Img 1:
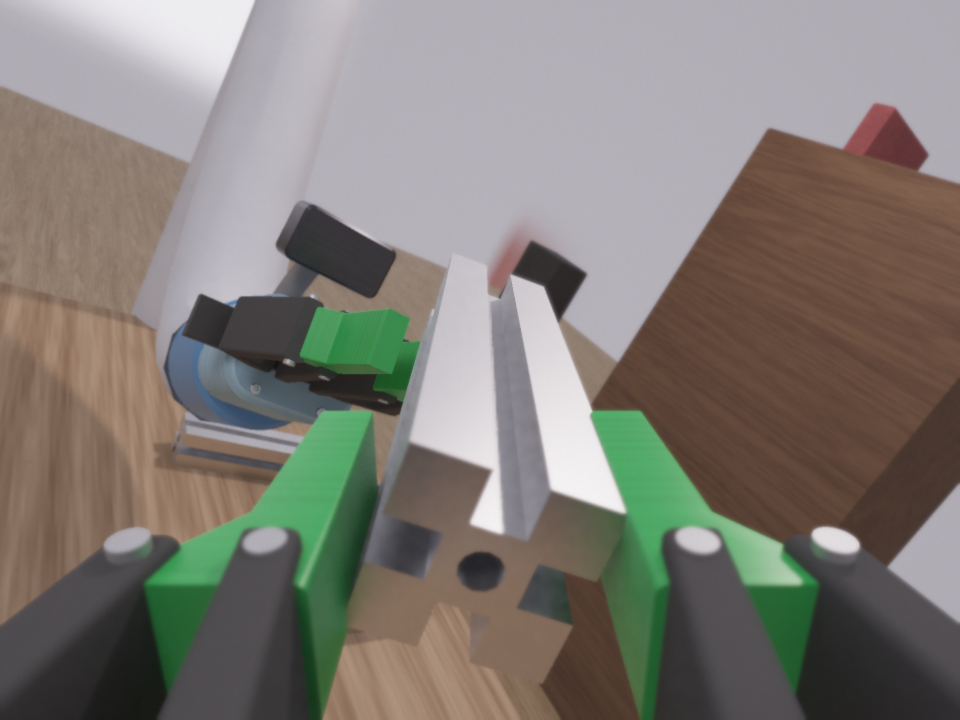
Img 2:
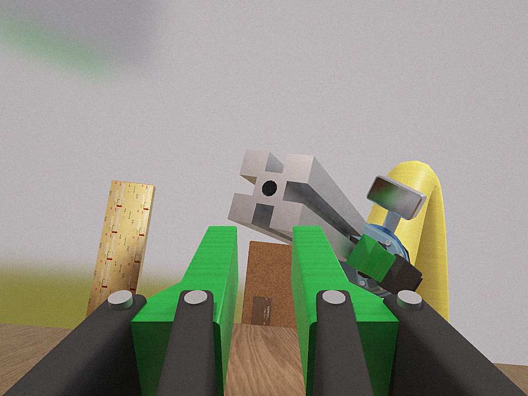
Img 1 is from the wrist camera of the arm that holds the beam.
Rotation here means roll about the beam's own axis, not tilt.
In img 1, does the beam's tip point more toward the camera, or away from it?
Away
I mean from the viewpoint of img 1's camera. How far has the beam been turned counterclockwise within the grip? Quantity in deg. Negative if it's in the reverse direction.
-21
